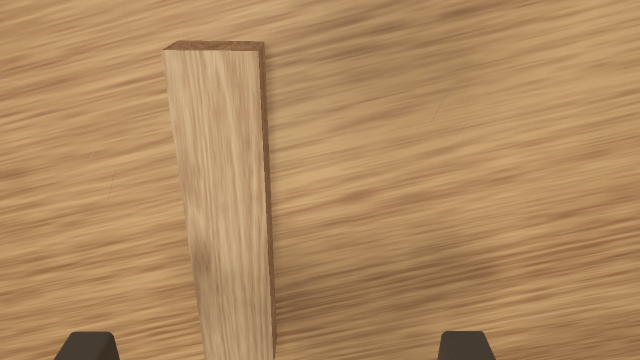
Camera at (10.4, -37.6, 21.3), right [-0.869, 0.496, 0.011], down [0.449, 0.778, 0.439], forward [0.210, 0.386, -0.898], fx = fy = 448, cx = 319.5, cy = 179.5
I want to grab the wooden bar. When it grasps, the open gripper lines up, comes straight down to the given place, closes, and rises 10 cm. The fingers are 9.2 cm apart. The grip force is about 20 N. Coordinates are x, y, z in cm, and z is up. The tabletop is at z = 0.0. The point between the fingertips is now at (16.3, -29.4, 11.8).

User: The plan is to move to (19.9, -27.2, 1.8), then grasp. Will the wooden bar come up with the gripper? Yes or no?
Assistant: Yes
